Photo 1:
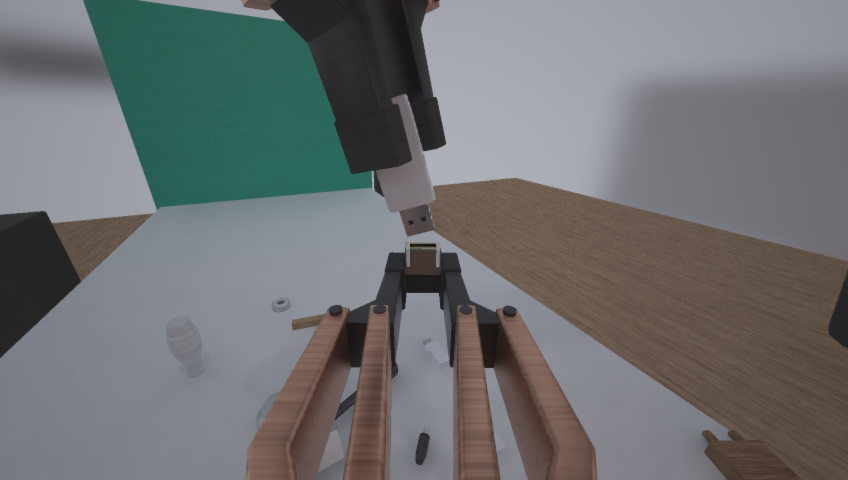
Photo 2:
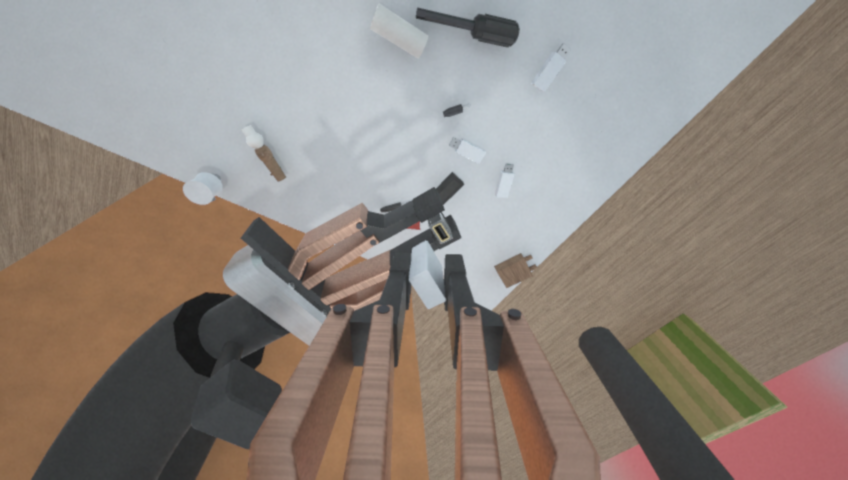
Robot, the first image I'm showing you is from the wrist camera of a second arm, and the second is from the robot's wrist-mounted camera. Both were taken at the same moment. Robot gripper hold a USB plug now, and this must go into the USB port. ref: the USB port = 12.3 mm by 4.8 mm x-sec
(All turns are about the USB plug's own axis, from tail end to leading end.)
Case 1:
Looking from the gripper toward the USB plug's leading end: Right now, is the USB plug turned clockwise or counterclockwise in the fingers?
counterclockwise

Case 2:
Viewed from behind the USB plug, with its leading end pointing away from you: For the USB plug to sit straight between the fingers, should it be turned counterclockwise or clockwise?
clockwise
